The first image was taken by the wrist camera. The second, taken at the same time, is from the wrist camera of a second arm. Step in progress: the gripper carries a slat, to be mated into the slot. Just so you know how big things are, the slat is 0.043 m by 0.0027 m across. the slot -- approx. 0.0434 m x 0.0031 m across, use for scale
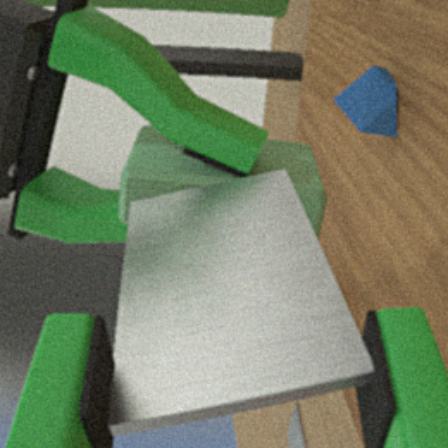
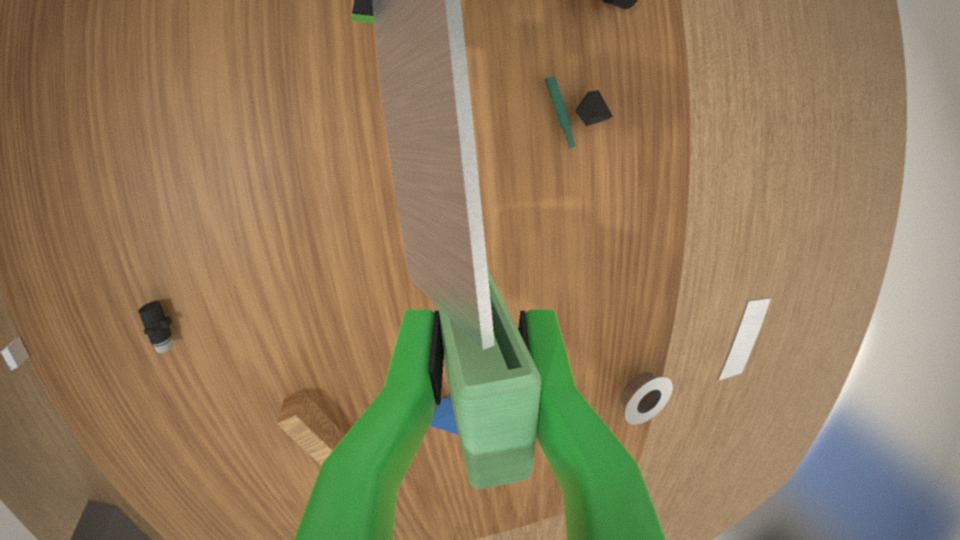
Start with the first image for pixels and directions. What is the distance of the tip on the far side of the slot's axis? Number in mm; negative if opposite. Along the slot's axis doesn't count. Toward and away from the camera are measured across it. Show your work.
The first image: tip at [208, 189], slot at [208, 221]
The second image: tip at [444, 307], slot at [491, 312]
Let g be the gap along the axis, d the offset away from the first image's camera, and s the offset to the right in the first image
s ≈ -0.6 mm
In the first image it looks -8.7 mm out along the axis: 0.45 g + 0.89 d = -8.7
In the second image it looks 1.7 mm out along the axis: 0.82 g + 0.14 d + 0.55 s = 1.7
Solving: g = 4.5 mm, d = -12.1 mm
Final answer: -12.1

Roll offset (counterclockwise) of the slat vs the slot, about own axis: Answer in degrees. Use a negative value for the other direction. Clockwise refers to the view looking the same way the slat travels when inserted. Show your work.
Across its tip, its midline runs from [132, 206] to [285, 173]
Matched to the slot, that would run from [129, 183] to [285, 195]
So it's rolled about 18° counterclockwise
Final answer: 18

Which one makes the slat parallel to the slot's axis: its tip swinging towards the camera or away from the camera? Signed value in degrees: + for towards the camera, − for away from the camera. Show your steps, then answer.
If it were straight, the slat would be seen about 24° from end-on
It's seen about 23° from end-on
Its tail end leans 24 - 23 = 1° towards the camera, so its tip points away from the camera
Final answer: 1

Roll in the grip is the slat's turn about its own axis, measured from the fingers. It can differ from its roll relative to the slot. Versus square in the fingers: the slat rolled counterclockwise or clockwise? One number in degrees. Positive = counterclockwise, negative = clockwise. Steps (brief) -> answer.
Across its tip, its midline runs from [132, 206] to [285, 173]
Square in the fingers, that would run from [130, 193] to [286, 185]
So it's rolled about 10° counterclockwise
Final answer: 10
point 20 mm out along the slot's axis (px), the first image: [205, 256]
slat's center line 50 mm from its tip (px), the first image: [223, 285]
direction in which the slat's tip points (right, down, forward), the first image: [-0.13, -0.46, 0.88]
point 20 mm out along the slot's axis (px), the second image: [488, 241]
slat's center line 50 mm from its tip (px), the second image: [414, 93]
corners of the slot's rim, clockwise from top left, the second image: [470, 274], [480, 272], [522, 367], [508, 370]
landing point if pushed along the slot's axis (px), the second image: [446, 322]
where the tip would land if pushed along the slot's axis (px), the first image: [209, 182]

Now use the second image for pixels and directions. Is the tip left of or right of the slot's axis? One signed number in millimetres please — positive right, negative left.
-11.8

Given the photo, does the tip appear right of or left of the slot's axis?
left
